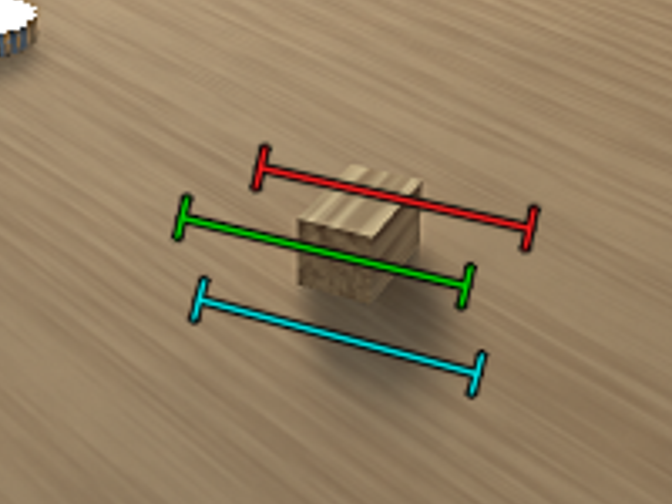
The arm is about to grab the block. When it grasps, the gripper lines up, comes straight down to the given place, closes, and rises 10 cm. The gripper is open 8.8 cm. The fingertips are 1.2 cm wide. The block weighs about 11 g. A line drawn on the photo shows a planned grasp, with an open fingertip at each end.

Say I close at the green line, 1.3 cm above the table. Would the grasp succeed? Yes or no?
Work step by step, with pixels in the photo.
Open fingertips: [182, 217] and [466, 286]
Way in: clear.
The fingers overlap it by 0.9 cm from their tips.
Width at the pads: 2.3 cm
Once gripped, the pads press on it head-on.
Weight: about 11 g
Center of mass: [360, 232], 1.6 cm horizontally from the middle of where it's gripped
The pads can hold that.
Answer: Yes
